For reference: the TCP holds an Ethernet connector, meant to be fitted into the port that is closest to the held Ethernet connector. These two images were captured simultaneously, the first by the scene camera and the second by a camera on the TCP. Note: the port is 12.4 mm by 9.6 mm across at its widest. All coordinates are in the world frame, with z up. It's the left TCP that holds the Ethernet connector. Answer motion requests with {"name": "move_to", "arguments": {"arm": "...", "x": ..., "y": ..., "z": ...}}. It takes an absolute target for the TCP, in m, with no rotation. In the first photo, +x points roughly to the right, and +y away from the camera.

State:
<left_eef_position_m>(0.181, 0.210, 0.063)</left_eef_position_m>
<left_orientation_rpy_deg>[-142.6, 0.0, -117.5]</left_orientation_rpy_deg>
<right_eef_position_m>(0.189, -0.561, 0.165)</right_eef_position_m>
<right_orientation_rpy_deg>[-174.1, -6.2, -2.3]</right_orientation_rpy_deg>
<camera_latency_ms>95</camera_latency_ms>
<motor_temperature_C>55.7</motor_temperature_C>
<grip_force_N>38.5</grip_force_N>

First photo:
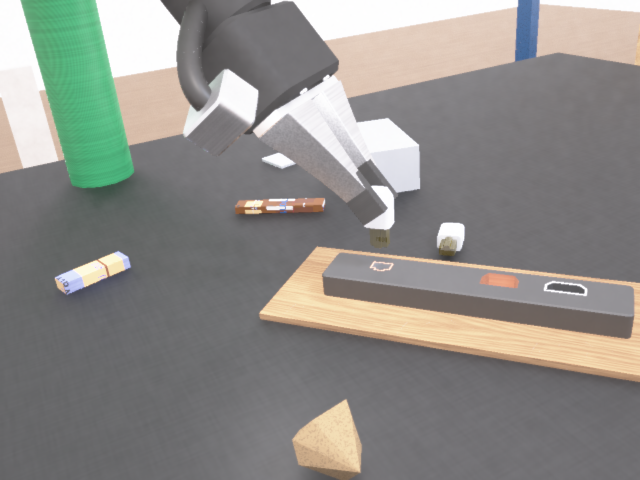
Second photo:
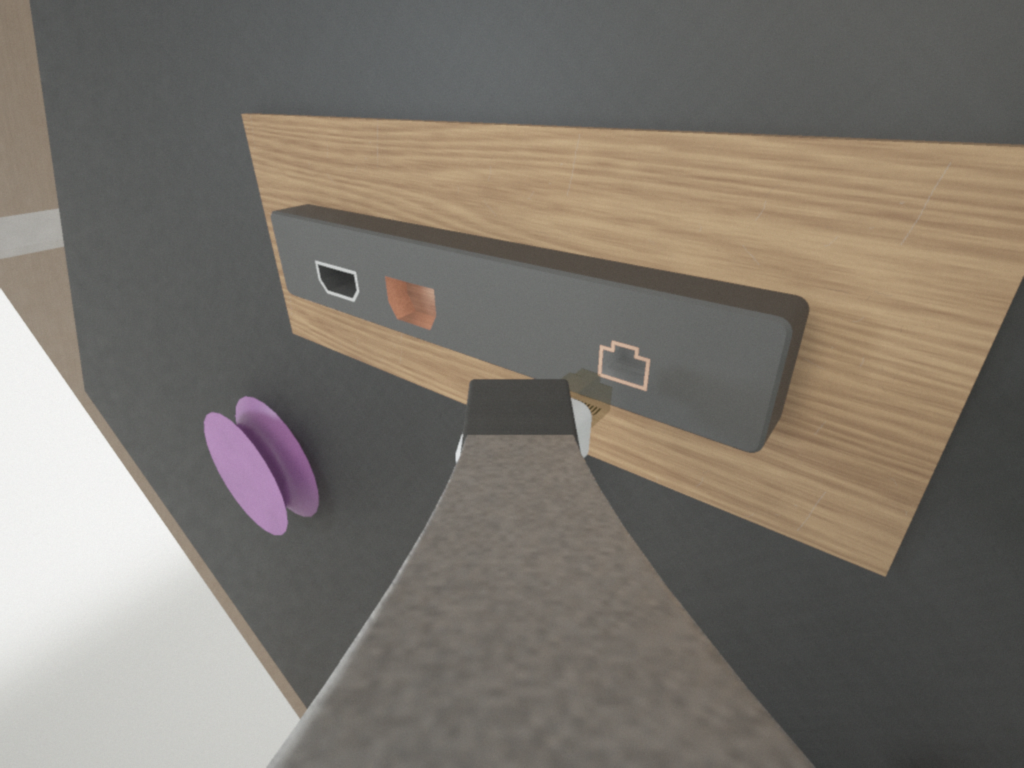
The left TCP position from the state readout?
(0.181, 0.210, 0.063)
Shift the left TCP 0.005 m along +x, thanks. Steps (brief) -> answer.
Now at (0.181, 0.210, 0.063)
Move by (0.005, 0.000, 0.000)
x: 0.181 + 0.005 = 0.186
y: 0.210 + 0.000 = 0.210
z: 0.063 + 0.000 = 0.063
Final answer: {"name": "move_to", "arguments": {"arm": "left", "x": 0.186, "y": 0.210, "z": 0.063}}
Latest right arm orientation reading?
[-174.1, -6.2, -2.3]
